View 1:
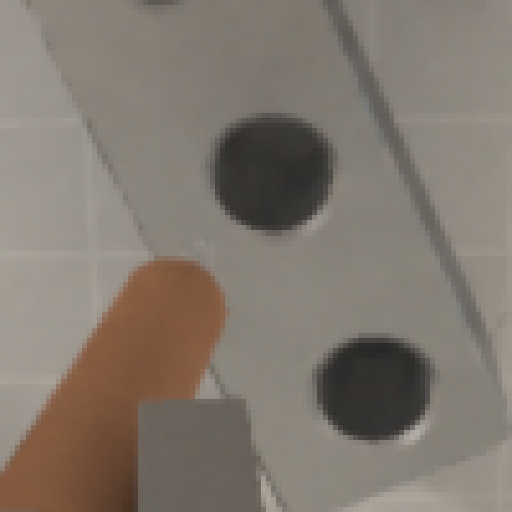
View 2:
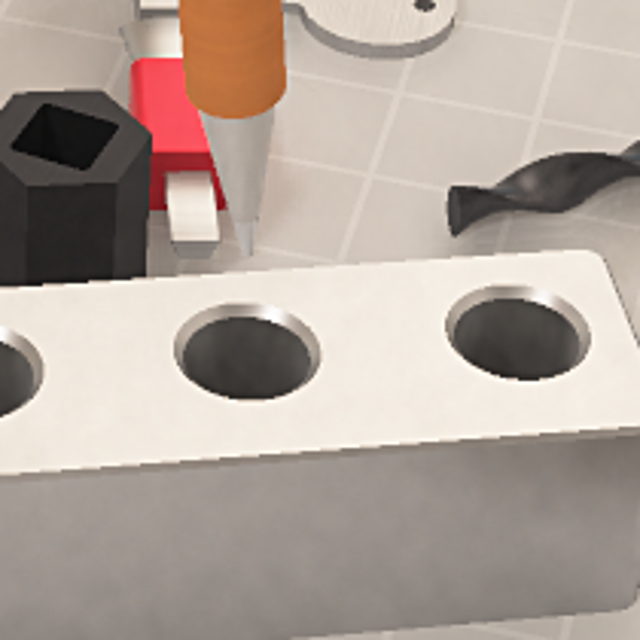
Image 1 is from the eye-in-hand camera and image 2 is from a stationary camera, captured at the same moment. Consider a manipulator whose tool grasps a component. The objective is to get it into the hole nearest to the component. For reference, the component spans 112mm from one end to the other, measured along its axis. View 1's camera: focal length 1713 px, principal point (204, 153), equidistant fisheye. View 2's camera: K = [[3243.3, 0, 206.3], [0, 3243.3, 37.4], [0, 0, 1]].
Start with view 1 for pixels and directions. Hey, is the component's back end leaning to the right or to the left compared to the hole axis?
Left

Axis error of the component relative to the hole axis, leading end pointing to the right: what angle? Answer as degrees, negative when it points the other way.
6

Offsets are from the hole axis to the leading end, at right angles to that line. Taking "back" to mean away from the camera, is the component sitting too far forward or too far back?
too far back

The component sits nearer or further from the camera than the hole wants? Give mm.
Further, 1.6 mm.

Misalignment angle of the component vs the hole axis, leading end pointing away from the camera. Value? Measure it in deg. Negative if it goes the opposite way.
4

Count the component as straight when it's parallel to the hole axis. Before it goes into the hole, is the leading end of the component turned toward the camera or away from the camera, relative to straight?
away

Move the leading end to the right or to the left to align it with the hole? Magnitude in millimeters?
8.0 mm right

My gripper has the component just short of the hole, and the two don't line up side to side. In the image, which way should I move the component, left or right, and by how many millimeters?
Right, 8.0 mm

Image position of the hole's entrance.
(271, 179)

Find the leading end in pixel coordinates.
(209, 242)

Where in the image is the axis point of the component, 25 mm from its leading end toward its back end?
(179, 297)

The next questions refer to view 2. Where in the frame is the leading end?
(247, 253)

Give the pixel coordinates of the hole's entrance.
(247, 350)

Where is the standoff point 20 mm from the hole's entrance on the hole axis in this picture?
(255, 240)

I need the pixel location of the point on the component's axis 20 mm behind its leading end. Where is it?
(239, 141)

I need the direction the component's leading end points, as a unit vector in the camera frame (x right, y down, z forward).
[0.06, 0.77, 0.64]

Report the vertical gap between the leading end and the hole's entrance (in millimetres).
24.2

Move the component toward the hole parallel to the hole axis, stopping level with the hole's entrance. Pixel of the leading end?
(238, 389)

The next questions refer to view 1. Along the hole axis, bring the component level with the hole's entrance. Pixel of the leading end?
(217, 184)

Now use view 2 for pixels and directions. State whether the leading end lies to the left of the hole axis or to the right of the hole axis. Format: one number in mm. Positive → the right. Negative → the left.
-0.9

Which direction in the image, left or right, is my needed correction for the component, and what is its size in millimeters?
Right, 0.9 mm
